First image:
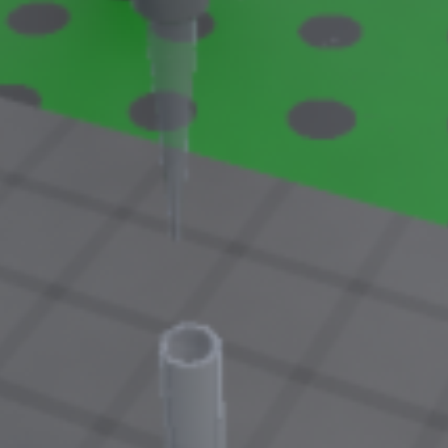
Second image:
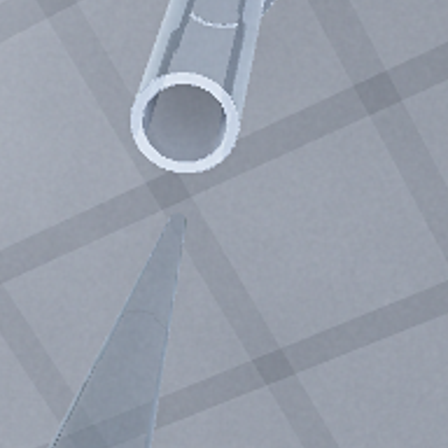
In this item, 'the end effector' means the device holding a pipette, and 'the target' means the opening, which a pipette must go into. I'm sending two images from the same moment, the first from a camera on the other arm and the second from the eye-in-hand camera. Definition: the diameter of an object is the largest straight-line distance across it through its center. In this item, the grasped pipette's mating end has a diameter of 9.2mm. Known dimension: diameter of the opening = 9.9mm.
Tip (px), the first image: (175, 237)
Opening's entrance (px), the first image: (190, 345)
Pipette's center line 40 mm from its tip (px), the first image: (172, 61)
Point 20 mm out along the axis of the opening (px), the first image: (186, 269)
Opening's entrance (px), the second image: (184, 123)
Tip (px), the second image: (178, 220)
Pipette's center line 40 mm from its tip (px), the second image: (104, 440)
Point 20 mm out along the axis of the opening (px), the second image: (164, 197)
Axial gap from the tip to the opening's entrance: 26.8 mm
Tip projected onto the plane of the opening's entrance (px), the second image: (203, 119)
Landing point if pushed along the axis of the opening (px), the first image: (181, 340)
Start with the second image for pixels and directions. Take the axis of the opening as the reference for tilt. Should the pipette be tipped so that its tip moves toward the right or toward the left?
Its tip should move toward the left.
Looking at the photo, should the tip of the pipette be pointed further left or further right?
It should be pointed further left.
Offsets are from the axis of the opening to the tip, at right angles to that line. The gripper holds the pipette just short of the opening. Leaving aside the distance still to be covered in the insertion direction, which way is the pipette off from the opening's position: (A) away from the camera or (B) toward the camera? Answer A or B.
B
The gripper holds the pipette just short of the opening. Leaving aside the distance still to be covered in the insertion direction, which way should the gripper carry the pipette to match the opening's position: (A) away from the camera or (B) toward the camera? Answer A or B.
A
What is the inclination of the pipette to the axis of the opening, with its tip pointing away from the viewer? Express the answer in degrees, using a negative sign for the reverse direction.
-1
